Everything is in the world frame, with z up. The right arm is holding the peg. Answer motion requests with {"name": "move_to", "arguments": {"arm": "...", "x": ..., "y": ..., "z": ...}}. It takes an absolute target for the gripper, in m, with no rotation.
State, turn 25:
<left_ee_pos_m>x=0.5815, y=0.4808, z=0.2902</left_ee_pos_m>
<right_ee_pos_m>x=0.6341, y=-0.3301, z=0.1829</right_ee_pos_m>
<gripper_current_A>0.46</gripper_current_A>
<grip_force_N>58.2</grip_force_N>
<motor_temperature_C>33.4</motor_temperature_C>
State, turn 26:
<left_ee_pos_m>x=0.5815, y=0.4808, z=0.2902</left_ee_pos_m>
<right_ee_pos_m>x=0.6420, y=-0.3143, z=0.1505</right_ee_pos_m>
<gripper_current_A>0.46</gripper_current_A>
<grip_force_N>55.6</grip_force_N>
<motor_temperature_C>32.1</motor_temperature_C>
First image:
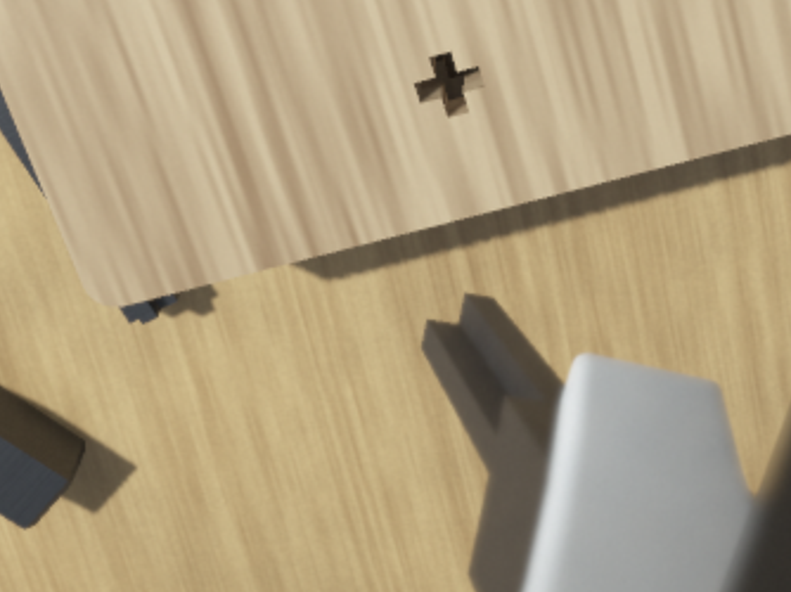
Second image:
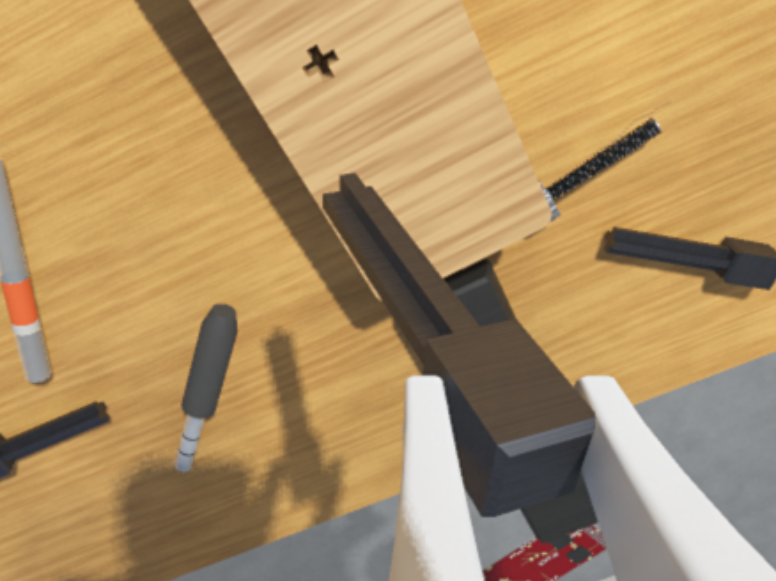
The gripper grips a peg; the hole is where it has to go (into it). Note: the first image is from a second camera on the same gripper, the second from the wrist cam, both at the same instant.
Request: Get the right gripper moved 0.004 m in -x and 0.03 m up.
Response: {"name": "move_to", "arguments": {"arm": "right", "x": 0.6380, "y": -0.3143, "z": 0.1805}}
